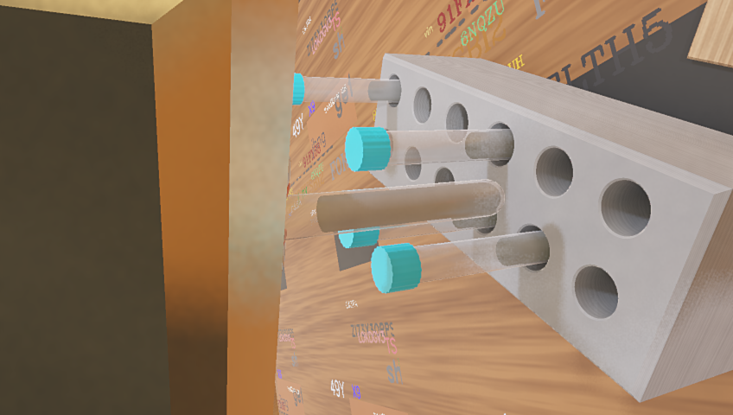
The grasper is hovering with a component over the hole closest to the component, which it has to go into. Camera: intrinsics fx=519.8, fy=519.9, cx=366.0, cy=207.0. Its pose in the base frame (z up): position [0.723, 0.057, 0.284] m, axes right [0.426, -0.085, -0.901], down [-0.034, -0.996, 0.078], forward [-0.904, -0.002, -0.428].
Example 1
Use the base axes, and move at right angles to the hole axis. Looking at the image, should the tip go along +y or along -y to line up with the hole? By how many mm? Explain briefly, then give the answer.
Move toward the bottom of the picture ≈ -4.7 mm, along [-0.02, -1.00, 0.00]
Move to the far side ≈ -0.2 mm, along [-1.00, 0.02, 0.00]
y: -4.7 × -1.0 + -0.2 × 0.02 = 4.7 mm
Answer: 4.7 mm +y

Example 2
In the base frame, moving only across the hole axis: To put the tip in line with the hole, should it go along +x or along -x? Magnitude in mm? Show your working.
Move toward the bottom of the picture ≈ -4.7 mm, along [-0.02, -1.00, 0.00]
Move to the far side ≈ -0.2 mm, along [-1.00, 0.02, 0.00]
x: -4.7 × -0.02 + -0.2 × -1.0 = 0.3 mm
Answer: 0.3 mm +x

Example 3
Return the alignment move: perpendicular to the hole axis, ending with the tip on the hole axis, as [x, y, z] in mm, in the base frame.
[0.3, 4.7, 0.0]

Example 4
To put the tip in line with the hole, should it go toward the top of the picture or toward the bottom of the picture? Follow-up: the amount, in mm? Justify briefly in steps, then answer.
Tip at [500, 196], hole at [552, 172]
Gap along the axis ≈ 16.2 mm
Pushed straight in, it lands at [553, 191]
Its miss has a component of 19.6 px toward the bottom of the picture
Scale that way ≈ 4.15 px/mm
Offset = 19.6 / 4.15 = 4.7 mm
Answer: 4.7 mm up

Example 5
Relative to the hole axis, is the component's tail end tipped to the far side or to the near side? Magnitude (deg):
0°

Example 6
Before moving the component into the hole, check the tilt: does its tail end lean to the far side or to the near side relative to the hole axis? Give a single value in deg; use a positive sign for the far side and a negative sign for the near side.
0

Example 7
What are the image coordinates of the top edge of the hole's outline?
[550, 147]

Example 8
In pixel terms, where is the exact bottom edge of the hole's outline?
[554, 196]

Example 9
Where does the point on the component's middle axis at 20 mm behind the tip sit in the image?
[425, 203]

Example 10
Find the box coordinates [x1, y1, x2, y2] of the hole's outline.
[534, 147, 571, 196]

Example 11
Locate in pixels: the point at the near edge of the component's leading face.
[505, 196]

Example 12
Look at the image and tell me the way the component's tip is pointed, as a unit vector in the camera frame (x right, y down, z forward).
[0.90, -0.09, 0.42]

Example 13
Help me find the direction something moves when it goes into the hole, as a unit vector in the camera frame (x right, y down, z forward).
[0.90, -0.08, 0.43]

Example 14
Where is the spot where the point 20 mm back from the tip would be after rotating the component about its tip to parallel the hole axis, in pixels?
[425, 202]
